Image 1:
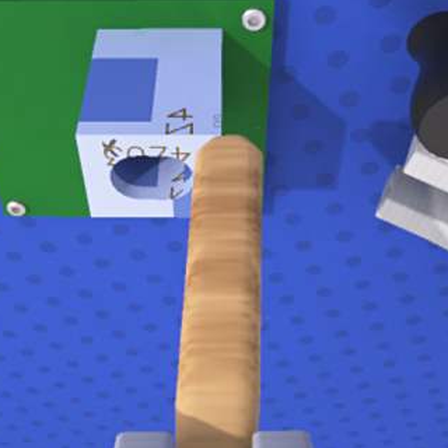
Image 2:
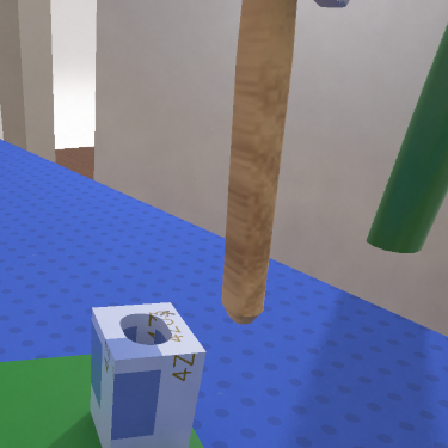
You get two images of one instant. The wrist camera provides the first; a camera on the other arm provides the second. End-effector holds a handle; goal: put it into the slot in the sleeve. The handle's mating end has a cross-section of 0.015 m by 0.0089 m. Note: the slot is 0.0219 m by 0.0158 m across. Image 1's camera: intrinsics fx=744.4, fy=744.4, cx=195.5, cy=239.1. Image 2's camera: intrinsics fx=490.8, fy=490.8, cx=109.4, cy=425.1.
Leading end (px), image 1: x=229, y=143
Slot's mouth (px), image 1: x=151, y=178
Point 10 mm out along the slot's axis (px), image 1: x=149, y=206
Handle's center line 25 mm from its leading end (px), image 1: x=225, y=234
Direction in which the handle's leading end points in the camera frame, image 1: [0.06, -0.82, 0.57]
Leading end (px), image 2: x=240, y=317
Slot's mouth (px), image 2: x=145, y=328
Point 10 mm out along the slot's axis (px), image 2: x=147, y=300
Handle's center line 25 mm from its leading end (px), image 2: x=248, y=231
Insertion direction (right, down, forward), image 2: [-0.04, 0.77, 0.63]
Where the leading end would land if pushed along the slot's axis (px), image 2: x=232, y=353
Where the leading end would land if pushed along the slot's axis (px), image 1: x=229, y=109
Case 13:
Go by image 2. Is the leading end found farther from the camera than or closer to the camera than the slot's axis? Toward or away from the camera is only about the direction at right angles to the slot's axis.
Closer
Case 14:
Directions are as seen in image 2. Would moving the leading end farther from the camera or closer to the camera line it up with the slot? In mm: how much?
8.8 mm farther
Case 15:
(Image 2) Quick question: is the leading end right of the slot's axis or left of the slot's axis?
Right
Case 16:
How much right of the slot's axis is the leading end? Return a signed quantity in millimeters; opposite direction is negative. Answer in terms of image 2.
28.9
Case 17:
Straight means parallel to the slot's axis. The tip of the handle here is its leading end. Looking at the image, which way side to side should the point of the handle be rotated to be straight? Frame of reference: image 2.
Left
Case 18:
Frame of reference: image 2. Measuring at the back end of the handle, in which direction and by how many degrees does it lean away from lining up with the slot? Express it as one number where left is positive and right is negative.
+7°
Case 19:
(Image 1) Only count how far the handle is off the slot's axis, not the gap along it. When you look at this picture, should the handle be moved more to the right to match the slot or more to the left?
left
